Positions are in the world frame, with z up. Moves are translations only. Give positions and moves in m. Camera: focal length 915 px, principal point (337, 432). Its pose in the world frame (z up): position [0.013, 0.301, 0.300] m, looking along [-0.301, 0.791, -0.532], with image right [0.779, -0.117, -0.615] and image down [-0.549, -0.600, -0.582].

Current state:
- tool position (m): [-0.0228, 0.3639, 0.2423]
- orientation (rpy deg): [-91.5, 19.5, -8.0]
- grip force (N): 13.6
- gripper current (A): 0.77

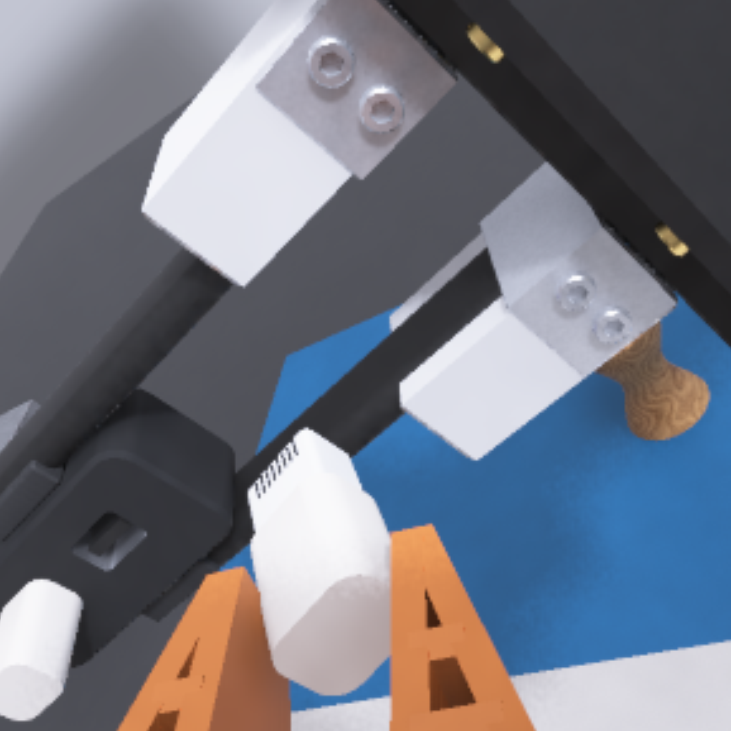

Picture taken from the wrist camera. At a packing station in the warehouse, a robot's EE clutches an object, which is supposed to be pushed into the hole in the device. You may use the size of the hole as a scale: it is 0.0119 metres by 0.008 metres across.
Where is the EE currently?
[-0.0228, 0.3639, 0.2423]

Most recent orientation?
[-91.5, 19.5, -8.0]

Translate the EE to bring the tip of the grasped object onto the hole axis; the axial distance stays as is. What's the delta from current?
[-0.0469, 0.0020, -0.0081]
